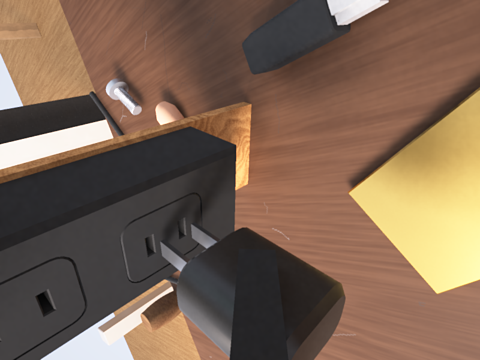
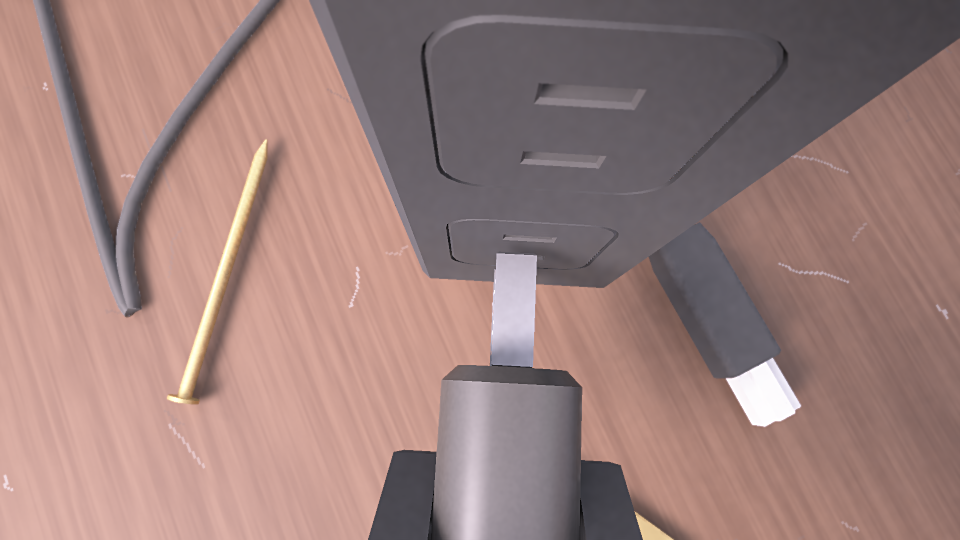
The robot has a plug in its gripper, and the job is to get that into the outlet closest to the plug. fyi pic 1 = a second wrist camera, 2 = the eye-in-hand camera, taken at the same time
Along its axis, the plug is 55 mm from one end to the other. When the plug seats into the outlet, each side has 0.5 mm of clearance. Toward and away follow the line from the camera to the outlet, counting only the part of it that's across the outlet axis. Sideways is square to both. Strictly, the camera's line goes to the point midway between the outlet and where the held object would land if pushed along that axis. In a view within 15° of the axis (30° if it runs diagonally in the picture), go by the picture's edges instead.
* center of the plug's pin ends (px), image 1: (178, 238)
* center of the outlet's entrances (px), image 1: (166, 236)
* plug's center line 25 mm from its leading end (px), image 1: (229, 276)
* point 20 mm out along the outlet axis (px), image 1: (206, 267)
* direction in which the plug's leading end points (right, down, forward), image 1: [-0.73, -0.36, 0.59]
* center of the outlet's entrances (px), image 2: (525, 248)
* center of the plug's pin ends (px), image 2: (514, 261)
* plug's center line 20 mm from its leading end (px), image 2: (508, 382)
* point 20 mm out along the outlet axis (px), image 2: (520, 372)
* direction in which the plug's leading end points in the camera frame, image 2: [0.05, -0.98, 0.19]
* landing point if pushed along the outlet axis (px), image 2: (514, 252)
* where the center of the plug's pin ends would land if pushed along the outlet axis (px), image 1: (175, 235)
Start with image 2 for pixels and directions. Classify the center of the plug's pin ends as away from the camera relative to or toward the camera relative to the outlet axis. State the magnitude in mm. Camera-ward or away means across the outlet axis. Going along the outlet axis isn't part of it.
away, 3.2 mm
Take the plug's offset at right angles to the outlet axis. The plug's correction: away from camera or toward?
Toward the camera.
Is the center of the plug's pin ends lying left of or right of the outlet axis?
left
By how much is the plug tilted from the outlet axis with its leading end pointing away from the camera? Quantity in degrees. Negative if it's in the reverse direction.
0
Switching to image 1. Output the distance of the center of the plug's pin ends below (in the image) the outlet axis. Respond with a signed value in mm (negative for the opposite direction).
-1.9
